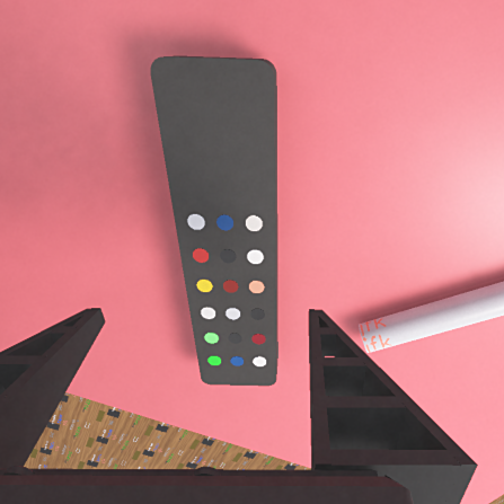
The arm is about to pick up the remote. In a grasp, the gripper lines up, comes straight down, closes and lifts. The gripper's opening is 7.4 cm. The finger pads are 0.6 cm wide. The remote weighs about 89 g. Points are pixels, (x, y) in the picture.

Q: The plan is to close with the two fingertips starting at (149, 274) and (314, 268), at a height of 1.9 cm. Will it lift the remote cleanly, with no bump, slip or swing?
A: No
